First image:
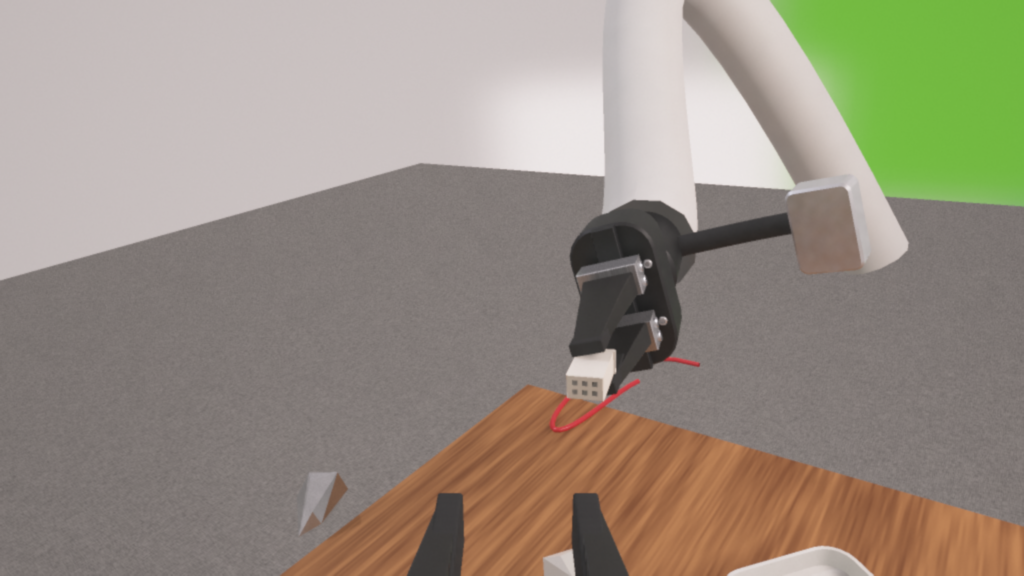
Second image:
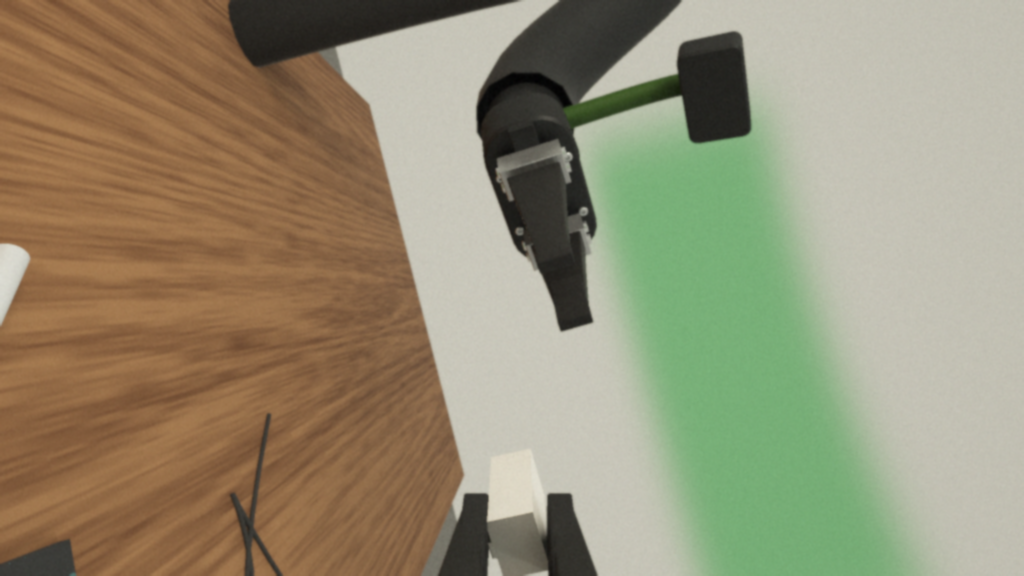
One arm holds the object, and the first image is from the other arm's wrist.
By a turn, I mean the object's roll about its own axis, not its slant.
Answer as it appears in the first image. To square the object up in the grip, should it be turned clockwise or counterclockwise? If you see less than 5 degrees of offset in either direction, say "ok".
Counterclockwise
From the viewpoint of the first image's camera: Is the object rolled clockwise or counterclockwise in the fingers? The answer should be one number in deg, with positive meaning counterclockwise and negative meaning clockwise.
-15
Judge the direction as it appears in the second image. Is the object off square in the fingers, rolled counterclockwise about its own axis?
Yes
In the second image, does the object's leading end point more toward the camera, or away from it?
Away
